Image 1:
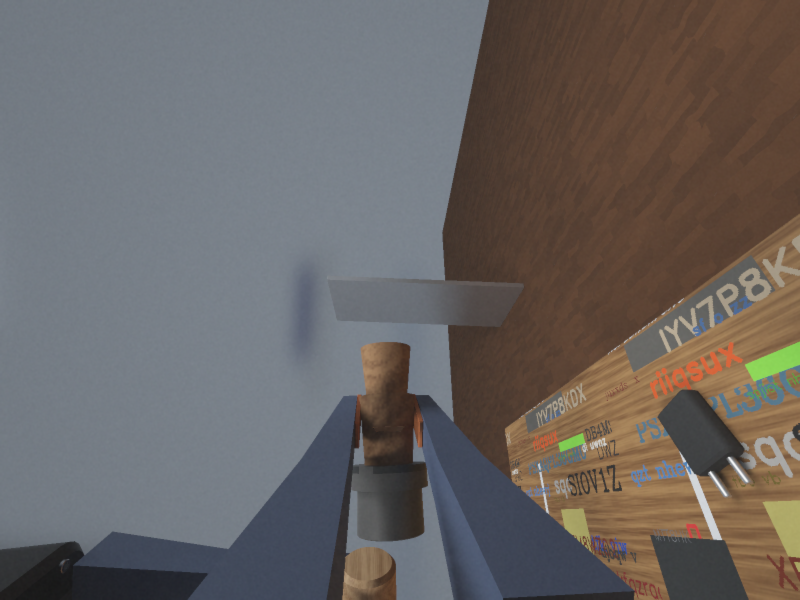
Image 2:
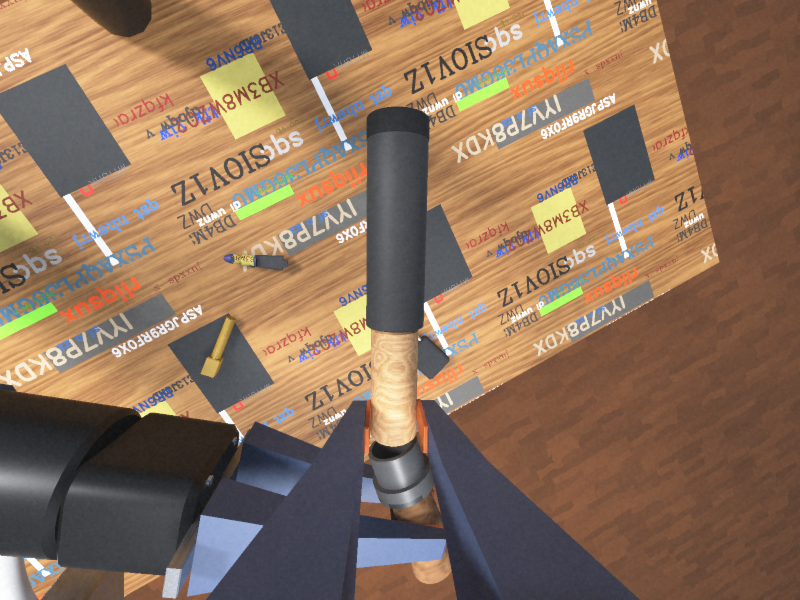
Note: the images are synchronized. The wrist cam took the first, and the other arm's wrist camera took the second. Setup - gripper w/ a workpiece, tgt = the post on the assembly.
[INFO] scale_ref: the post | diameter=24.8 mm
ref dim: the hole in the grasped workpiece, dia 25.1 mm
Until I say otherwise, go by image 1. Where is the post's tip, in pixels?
[367, 562]
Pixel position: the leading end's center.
[390, 532]
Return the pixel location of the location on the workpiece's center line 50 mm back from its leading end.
[387, 413]
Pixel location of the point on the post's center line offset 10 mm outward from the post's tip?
[367, 538]
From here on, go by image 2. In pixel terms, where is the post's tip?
[393, 435]
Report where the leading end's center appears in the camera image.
[392, 444]
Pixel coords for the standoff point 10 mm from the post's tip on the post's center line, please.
[392, 452]
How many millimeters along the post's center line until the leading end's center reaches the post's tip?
11.5 mm
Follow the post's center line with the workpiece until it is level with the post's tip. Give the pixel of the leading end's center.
[392, 425]
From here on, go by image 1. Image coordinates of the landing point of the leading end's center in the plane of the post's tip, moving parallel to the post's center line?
[391, 560]
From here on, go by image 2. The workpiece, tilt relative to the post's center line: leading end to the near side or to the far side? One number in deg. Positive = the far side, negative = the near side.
-1.3
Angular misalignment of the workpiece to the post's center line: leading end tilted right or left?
Left
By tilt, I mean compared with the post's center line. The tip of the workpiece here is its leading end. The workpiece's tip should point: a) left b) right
b
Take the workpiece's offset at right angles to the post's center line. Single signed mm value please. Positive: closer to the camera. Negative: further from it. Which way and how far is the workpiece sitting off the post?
-10.2
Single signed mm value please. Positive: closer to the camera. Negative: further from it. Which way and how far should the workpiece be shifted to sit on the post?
10.2
